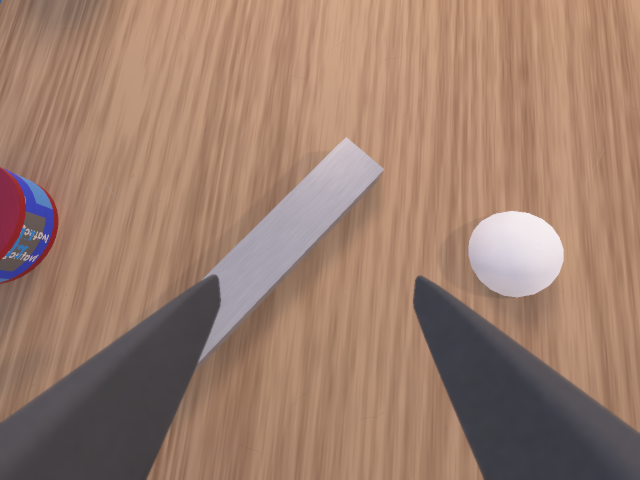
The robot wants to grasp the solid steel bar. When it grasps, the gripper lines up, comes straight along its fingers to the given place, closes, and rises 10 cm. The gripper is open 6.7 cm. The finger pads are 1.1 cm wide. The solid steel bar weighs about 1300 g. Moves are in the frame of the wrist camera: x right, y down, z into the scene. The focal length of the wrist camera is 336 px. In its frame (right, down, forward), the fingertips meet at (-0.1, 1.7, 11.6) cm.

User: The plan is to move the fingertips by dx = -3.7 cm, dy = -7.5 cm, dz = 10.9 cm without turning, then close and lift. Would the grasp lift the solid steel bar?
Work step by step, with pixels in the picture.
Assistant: Open fingertips: (212, 153) and (313, 154)
Their height above the table: 4.7 cm
Way in: clear.
Between the pads: nothing. They close 4.8 cm to the side of it.
Answer: No
